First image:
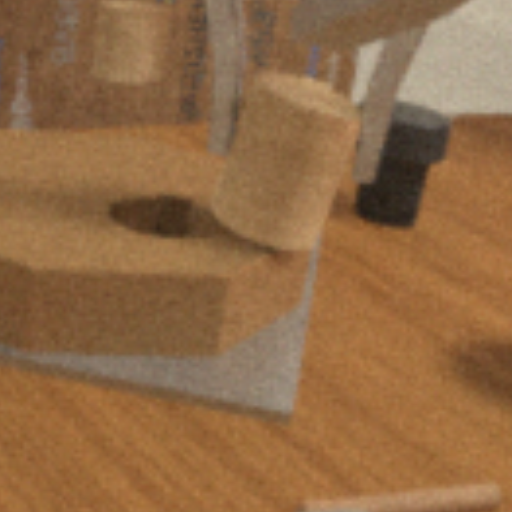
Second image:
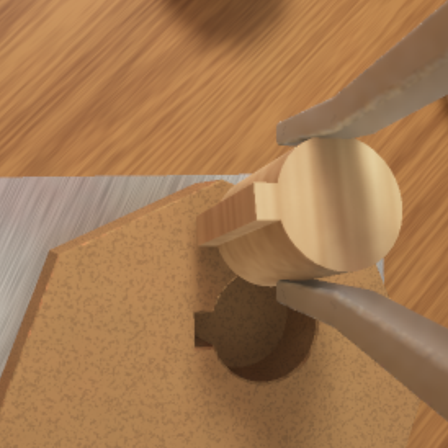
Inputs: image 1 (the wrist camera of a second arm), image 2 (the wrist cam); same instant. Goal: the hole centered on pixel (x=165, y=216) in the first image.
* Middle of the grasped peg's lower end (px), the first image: (262, 223)
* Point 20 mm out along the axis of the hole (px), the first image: (174, 146)
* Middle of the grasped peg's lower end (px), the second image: (266, 230)
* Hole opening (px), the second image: (265, 325)
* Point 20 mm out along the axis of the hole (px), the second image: (301, 339)
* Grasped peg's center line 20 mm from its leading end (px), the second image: (302, 216)
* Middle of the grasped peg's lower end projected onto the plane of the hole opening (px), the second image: (262, 230)
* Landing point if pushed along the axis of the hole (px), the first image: (261, 233)

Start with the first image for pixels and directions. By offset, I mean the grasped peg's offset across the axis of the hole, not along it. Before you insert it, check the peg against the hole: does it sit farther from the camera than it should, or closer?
Closer

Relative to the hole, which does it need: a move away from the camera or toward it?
away

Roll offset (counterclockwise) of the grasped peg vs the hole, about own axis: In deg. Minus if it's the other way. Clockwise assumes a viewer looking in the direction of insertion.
-2

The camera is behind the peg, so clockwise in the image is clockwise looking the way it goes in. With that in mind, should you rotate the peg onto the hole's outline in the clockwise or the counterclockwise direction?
Rotate it in the counterclockwise direction.

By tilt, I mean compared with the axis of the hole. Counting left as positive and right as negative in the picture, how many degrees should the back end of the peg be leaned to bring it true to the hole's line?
11°

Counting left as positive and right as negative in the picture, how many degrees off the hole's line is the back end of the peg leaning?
-11°

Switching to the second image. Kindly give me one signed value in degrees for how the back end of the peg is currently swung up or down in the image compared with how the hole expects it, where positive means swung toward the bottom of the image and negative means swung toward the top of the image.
-11°
